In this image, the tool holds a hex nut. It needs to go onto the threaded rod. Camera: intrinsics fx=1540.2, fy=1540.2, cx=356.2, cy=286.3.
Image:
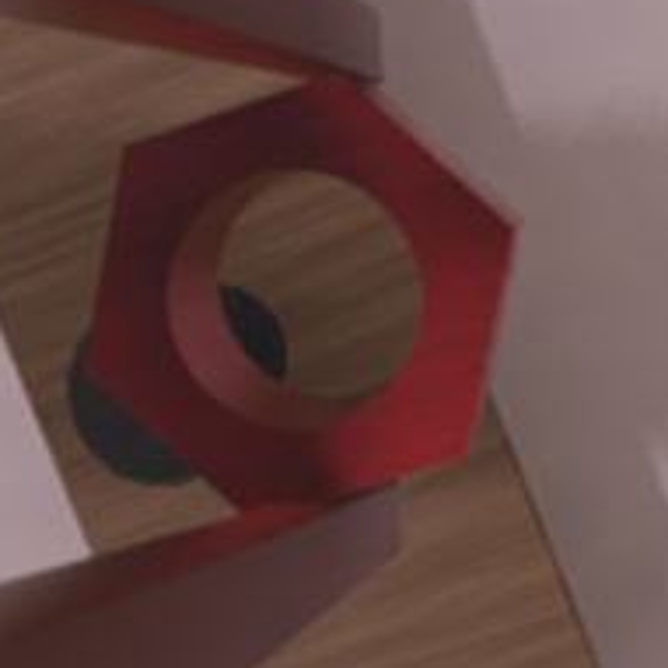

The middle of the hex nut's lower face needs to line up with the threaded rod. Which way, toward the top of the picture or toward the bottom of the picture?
down
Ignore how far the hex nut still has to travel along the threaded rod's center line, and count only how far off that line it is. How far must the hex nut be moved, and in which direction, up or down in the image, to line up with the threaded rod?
11.2 mm down
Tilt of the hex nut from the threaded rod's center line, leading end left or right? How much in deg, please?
right, 7 degrees
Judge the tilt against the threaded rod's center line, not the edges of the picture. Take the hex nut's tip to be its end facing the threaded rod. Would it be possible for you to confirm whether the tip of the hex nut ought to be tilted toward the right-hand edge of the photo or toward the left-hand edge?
It ought to be tilted toward the left-hand edge.
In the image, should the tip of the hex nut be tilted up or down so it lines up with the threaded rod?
down
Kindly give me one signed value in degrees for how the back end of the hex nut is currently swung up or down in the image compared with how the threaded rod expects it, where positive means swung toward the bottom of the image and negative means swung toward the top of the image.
+3°
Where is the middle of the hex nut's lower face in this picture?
(329, 282)
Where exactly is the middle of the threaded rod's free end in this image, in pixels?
(159, 390)
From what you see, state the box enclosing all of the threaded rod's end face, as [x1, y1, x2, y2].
[69, 300, 249, 480]
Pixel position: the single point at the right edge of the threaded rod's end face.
(249, 390)
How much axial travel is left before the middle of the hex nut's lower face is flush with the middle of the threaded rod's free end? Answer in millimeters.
Hard to tell from nearly end-on: about 9 to 25 mm. A look from the side would help.
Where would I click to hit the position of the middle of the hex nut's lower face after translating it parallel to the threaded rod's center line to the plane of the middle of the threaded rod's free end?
(336, 278)
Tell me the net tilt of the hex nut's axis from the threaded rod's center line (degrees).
8 degrees
